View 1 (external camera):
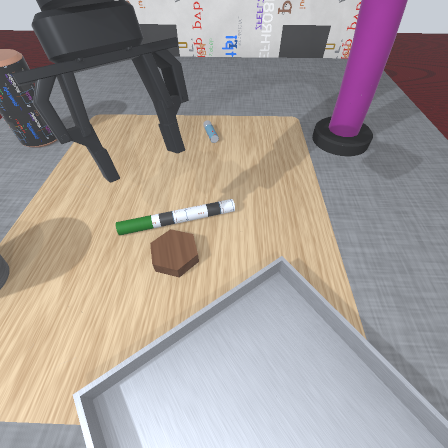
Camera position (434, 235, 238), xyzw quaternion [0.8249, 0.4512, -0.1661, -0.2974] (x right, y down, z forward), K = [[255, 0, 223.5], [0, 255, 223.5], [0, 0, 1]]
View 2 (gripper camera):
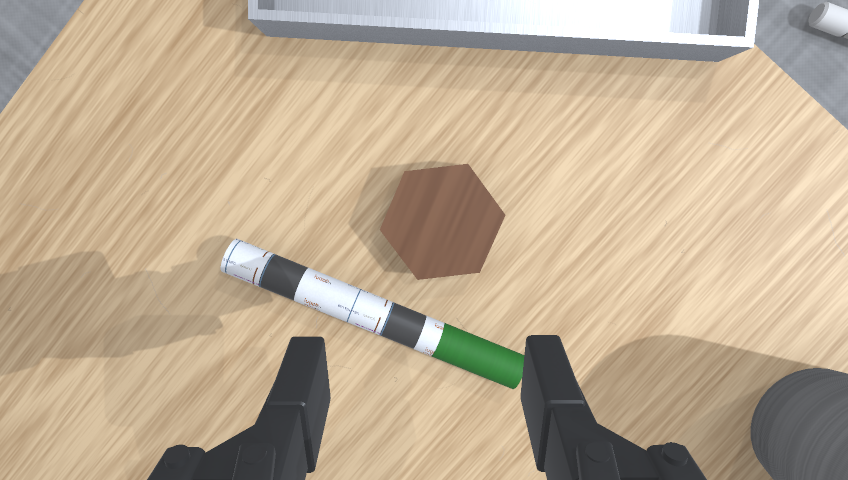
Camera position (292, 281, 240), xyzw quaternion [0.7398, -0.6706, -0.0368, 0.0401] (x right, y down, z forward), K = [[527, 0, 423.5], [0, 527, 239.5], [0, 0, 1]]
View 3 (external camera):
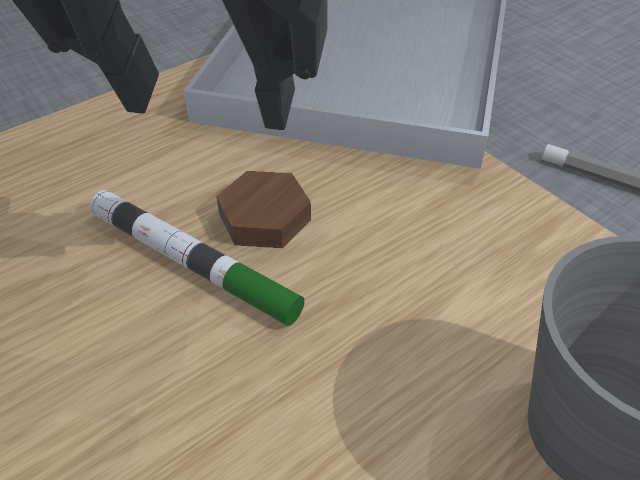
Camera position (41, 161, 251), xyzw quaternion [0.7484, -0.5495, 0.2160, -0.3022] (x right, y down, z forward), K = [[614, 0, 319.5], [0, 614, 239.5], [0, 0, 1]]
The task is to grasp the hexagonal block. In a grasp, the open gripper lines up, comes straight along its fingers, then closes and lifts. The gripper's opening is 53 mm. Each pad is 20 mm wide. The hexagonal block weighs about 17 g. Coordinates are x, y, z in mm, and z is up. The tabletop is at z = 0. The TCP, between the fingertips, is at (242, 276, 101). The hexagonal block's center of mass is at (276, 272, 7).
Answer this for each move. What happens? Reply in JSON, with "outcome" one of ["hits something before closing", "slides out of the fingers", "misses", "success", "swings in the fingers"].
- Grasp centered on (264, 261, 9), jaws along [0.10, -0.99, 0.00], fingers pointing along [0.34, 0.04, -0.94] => {"outcome": "hits something before closing"}
